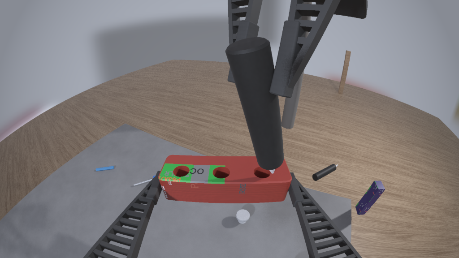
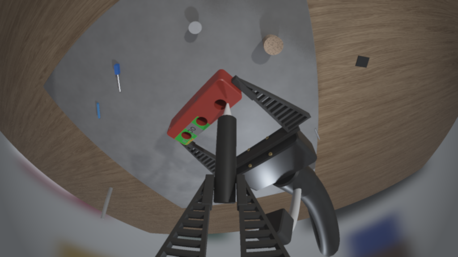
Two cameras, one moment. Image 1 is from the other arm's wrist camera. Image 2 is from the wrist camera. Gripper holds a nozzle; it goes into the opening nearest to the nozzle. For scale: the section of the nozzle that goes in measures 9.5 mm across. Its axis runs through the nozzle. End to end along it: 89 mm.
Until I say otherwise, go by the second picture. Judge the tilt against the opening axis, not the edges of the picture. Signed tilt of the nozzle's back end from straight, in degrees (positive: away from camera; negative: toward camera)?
+22°

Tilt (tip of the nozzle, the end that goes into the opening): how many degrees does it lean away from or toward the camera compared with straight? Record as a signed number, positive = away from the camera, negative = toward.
-22°

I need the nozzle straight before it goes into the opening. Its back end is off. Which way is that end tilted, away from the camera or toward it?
Away from the camera.

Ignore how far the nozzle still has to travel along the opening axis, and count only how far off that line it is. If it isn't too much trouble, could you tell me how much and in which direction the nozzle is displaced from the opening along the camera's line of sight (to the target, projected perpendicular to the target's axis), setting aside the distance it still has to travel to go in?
3.2 mm toward the camera

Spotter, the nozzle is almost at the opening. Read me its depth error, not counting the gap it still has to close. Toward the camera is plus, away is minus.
+3.2 mm

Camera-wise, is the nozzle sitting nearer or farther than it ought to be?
nearer

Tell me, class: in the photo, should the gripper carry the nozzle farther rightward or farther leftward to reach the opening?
It should carry it farther leftward.
